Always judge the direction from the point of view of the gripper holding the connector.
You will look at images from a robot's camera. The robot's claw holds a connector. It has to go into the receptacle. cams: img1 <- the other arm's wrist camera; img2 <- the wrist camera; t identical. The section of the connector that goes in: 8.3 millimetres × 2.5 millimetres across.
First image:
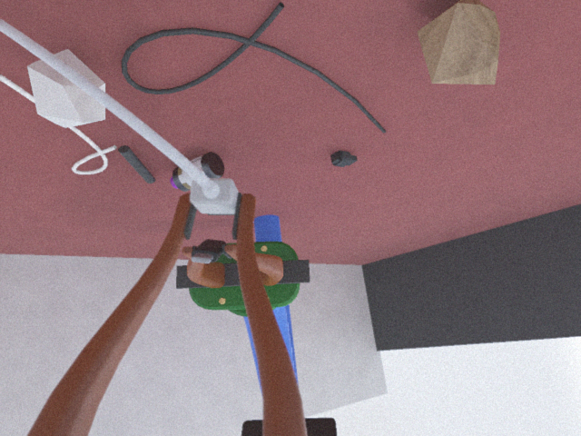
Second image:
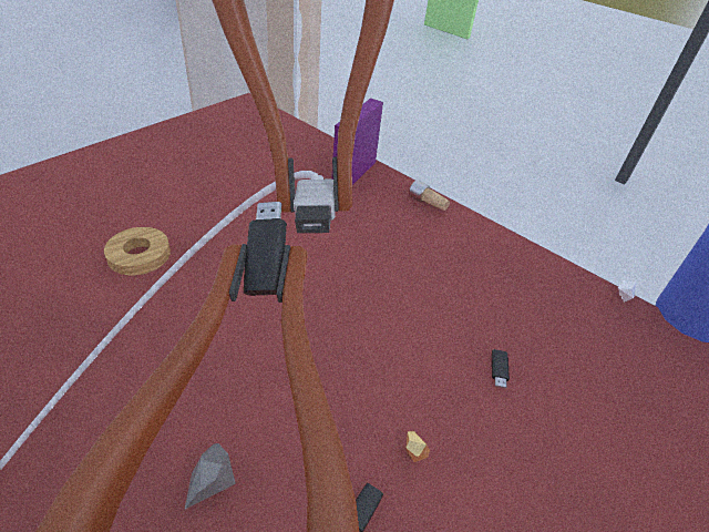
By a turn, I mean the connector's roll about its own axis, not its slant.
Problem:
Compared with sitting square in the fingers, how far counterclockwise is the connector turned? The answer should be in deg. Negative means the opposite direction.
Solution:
9
